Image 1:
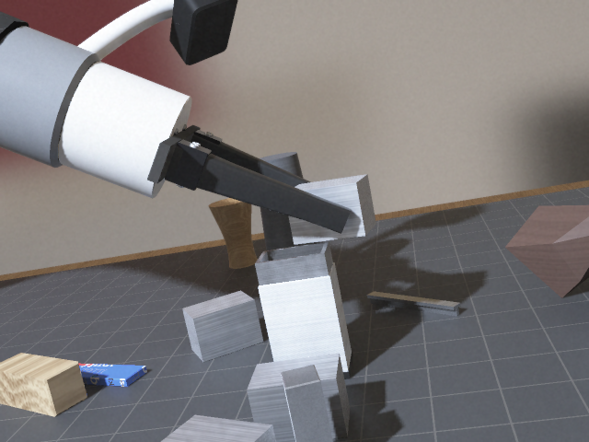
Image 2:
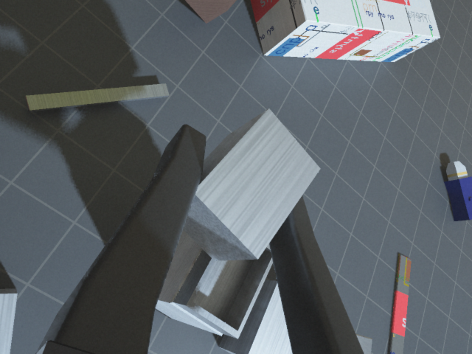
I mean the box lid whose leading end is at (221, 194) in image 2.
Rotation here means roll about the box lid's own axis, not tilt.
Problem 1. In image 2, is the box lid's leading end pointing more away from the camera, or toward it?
Away
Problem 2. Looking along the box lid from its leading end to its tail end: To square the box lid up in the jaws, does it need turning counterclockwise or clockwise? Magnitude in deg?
Clockwise, 19°
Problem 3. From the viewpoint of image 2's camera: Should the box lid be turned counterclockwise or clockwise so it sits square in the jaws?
Counterclockwise
